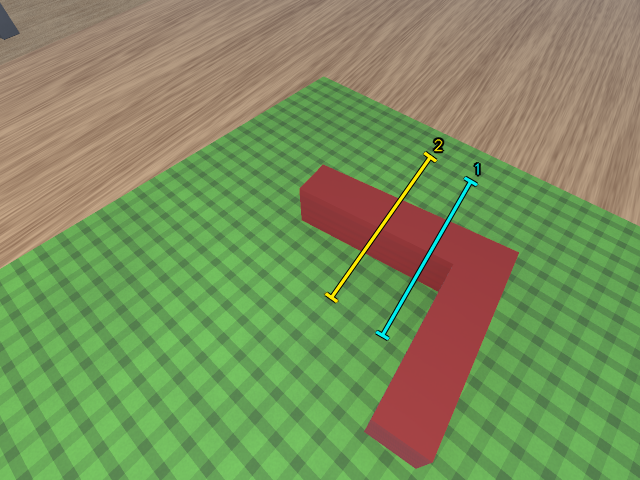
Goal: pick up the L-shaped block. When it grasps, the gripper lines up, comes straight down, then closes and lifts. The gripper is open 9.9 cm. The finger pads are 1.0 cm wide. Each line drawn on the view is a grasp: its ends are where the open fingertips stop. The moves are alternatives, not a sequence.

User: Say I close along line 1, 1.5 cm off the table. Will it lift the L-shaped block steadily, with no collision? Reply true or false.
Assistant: true

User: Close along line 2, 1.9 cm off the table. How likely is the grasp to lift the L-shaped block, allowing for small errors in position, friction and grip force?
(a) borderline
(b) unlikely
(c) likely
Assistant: c
